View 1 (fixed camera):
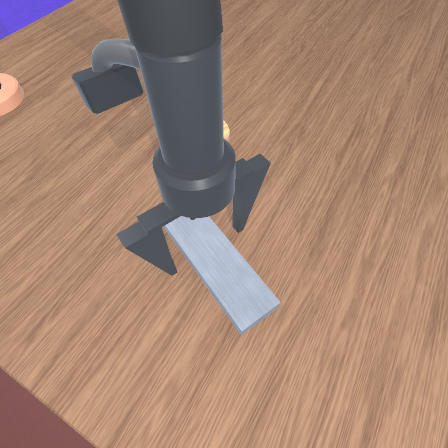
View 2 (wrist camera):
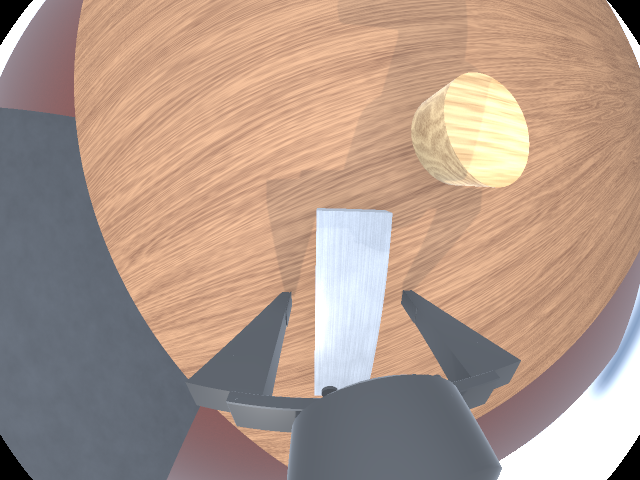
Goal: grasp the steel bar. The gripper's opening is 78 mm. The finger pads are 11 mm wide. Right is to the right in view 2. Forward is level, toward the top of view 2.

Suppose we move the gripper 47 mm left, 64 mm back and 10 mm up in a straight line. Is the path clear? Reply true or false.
false
